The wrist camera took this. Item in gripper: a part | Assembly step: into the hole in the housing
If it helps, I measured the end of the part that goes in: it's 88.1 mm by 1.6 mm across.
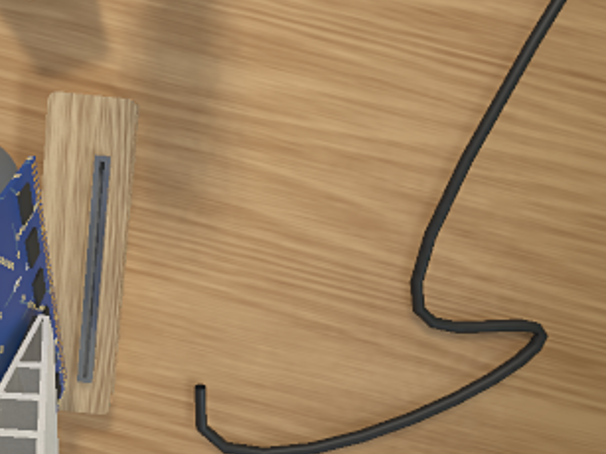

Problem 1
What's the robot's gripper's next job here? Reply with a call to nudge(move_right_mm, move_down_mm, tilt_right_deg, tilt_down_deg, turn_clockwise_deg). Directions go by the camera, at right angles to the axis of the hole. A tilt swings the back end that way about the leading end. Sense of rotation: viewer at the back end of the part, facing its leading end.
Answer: nudge(6.3, 8.5, 2, -20, 5)
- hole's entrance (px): (93, 272)
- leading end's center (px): (50, 281)
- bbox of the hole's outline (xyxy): [82, 165, 104, 373]
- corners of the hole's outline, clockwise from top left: (99, 165), (104, 166), (87, 373), (82, 373)
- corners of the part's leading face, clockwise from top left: (30, 162), (36, 162), (66, 375), (62, 375)
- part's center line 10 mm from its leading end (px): (42, 301)
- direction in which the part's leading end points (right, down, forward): [0.04, -0.46, 0.88]
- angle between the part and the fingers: 6°
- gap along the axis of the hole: 38 mm
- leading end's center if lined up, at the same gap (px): (71, 306)
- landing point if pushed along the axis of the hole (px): (76, 251)
